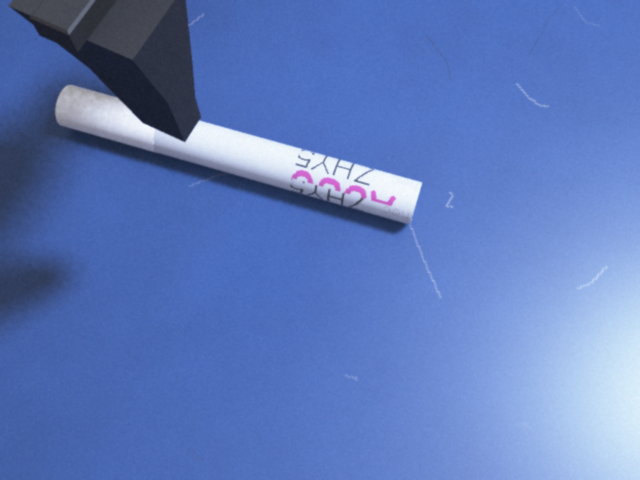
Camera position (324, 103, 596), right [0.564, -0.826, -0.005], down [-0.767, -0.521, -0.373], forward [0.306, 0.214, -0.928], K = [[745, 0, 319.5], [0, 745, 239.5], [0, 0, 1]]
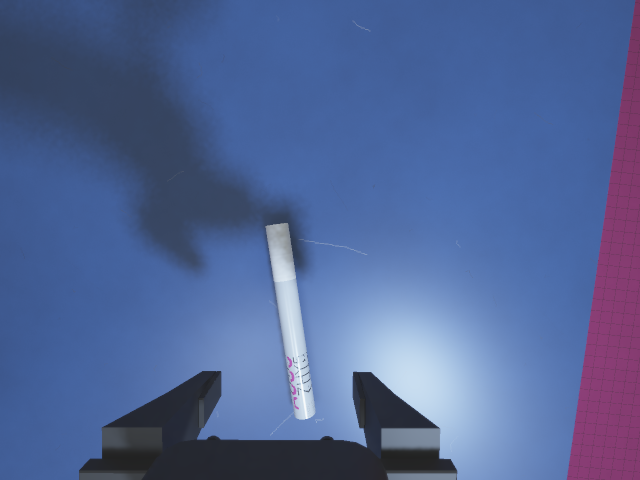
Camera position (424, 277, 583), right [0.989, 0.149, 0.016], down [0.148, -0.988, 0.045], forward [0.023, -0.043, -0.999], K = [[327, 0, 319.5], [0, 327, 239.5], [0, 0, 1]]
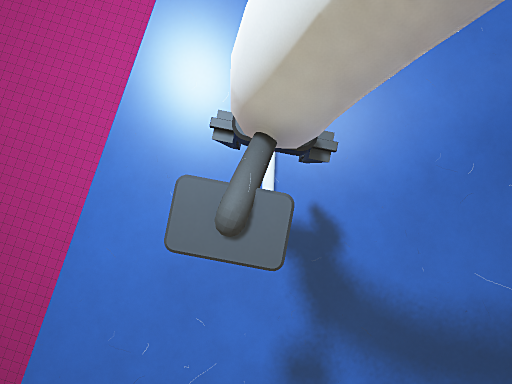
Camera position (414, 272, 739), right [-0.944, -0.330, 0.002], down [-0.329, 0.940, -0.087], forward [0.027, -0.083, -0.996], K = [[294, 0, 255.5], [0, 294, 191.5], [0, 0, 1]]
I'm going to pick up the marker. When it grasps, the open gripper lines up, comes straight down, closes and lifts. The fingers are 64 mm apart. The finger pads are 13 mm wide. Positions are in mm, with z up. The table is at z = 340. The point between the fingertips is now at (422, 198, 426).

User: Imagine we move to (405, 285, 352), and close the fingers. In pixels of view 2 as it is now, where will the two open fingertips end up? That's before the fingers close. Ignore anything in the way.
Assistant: (244, 208) and (335, 209)

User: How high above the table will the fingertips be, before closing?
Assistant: 12 mm

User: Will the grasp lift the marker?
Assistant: No.

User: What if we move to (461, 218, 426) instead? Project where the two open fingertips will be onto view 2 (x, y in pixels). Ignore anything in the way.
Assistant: (306, 355) and (436, 356)

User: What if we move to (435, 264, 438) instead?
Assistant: (261, 255) and (405, 257)

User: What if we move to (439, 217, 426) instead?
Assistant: (259, 350) and (390, 351)

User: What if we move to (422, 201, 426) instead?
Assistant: (222, 377) and (353, 378)

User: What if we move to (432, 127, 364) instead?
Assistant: (246, 442) and (340, 442)

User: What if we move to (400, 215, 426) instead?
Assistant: (180, 343) and (312, 344)

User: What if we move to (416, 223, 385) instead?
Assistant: (235, 308) and (340, 309)

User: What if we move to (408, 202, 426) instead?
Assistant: (193, 370) and (324, 371)
